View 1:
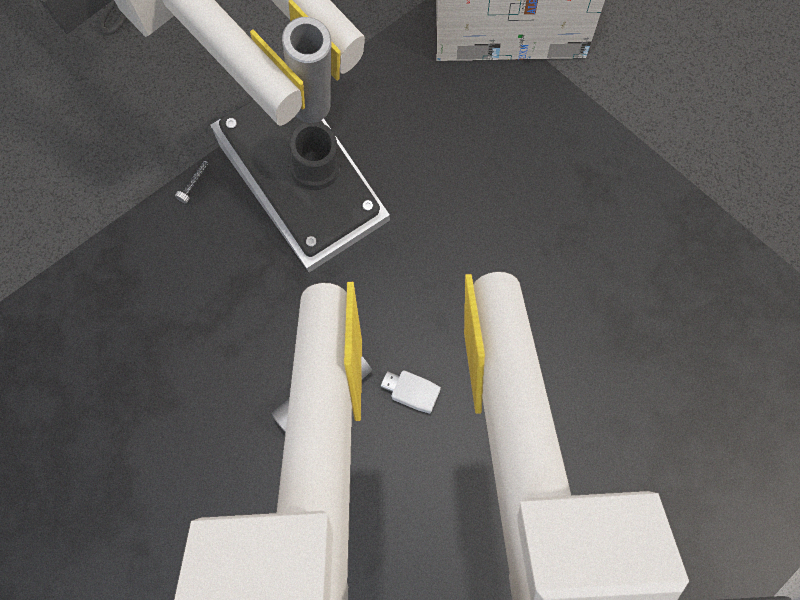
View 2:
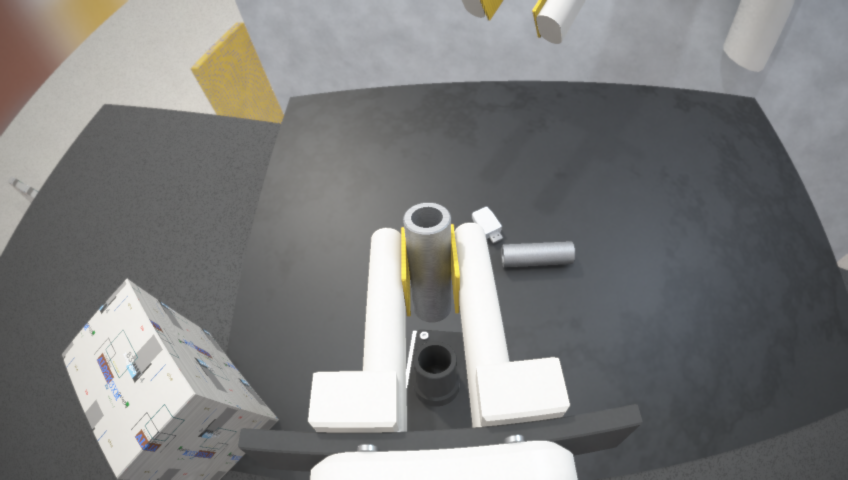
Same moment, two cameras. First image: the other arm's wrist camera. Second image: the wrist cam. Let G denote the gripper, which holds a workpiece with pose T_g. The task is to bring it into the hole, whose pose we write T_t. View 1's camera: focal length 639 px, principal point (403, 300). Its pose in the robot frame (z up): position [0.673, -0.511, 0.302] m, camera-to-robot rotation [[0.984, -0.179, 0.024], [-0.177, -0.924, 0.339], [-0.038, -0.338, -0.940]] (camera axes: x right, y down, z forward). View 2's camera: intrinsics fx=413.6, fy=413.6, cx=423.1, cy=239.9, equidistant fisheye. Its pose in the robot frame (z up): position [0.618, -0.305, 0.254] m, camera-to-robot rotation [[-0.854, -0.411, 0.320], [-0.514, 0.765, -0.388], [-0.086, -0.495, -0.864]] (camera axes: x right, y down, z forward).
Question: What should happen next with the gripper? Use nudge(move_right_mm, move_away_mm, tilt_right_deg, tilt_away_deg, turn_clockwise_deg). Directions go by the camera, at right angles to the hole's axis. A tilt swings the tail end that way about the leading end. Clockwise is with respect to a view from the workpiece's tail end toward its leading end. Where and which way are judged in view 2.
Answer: nudge(-0.4, 0.0, 0, 0, 0)
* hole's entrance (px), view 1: (313, 143)
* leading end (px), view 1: (310, 103)
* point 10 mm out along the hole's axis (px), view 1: (313, 135)
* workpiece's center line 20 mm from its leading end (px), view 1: (309, 80)
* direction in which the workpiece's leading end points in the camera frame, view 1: [-0.12, 0.12, 0.99]
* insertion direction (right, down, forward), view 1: [-0.12, 0.12, 0.99]
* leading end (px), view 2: (432, 307)
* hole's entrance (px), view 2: (434, 359)
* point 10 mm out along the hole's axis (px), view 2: (434, 348)
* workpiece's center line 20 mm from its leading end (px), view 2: (430, 274)
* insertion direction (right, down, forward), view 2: [0.05, 0.71, 0.70]
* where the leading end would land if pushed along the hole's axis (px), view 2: (435, 359)
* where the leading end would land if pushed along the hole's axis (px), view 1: (312, 144)
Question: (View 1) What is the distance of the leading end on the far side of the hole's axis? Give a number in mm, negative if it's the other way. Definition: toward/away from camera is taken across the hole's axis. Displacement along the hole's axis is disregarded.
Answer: -0.3
